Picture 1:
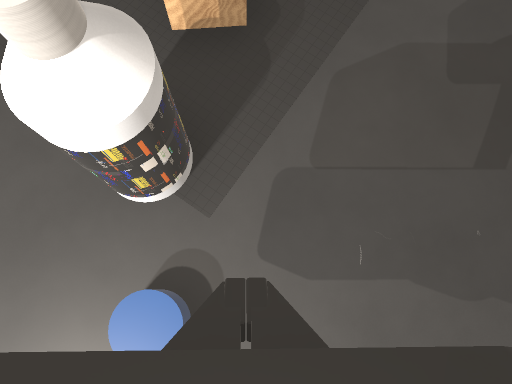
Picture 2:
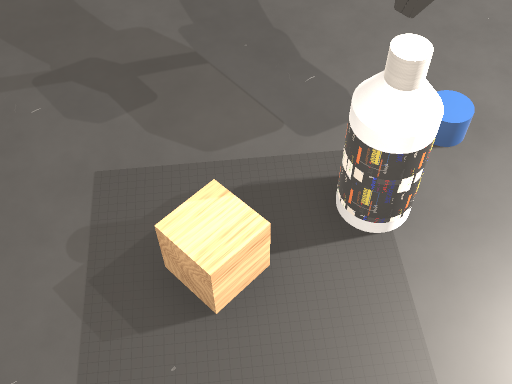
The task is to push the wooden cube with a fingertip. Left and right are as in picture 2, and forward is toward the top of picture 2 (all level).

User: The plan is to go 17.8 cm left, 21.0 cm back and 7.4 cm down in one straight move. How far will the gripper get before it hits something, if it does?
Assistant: About 9.7 cm
